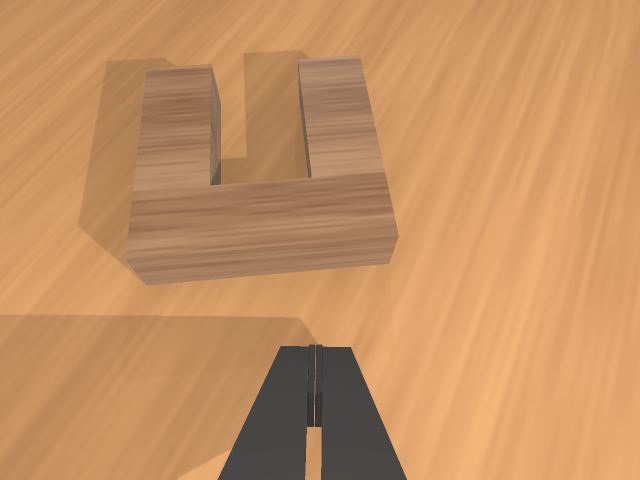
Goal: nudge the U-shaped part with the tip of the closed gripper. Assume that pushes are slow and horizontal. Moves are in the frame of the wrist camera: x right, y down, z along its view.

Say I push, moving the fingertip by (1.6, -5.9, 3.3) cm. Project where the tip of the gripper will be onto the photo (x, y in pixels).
(364, 158)

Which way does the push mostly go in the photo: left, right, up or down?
up

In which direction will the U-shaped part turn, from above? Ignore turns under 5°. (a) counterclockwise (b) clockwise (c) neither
a
